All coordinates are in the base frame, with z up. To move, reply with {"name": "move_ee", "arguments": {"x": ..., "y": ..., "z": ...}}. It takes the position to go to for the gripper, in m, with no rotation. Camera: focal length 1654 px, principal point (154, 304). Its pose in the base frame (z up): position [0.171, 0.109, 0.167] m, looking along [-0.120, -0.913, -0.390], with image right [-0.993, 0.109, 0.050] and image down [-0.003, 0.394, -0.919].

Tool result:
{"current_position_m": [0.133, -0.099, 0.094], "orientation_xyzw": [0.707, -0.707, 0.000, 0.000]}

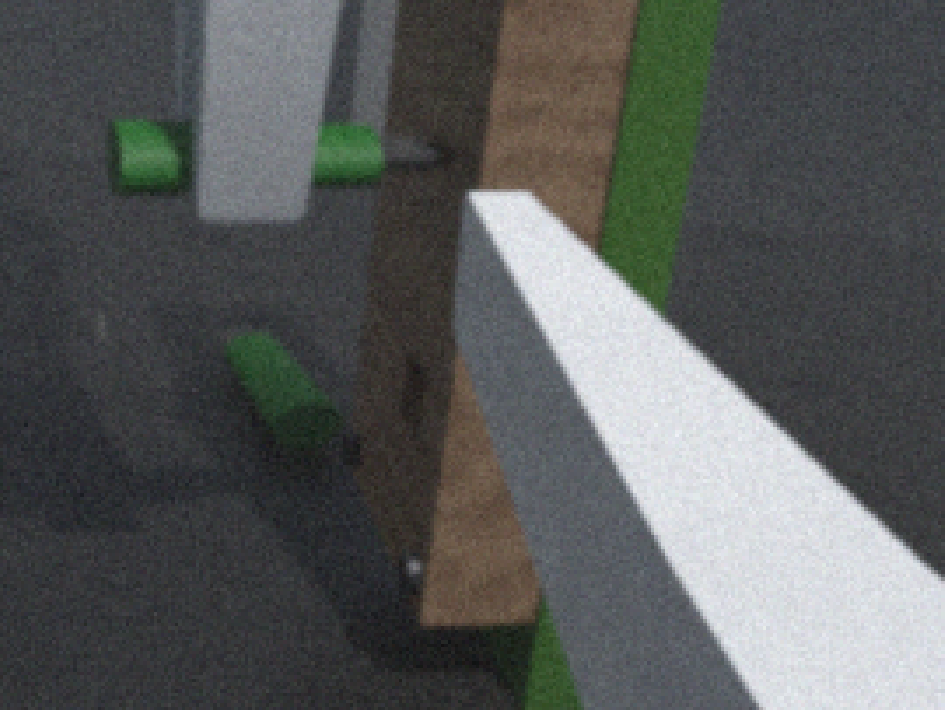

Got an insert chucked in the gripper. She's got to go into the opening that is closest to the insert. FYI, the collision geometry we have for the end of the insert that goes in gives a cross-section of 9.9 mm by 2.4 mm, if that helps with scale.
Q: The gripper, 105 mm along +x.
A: {"name": "move_ee", "arguments": {"x": 0.238, "y": -0.099, "z": 0.094}}
